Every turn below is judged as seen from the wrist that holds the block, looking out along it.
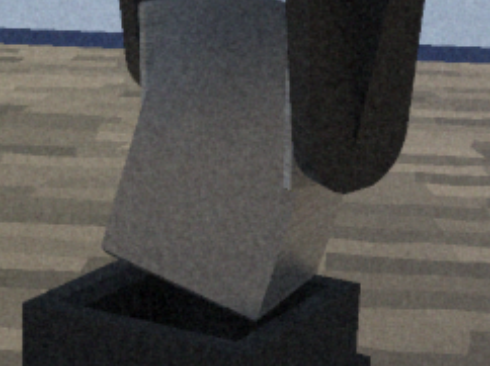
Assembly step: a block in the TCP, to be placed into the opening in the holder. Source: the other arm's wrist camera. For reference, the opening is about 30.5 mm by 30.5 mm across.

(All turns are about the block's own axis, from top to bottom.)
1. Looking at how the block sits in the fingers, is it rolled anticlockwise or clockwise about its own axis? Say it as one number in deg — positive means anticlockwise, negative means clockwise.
31
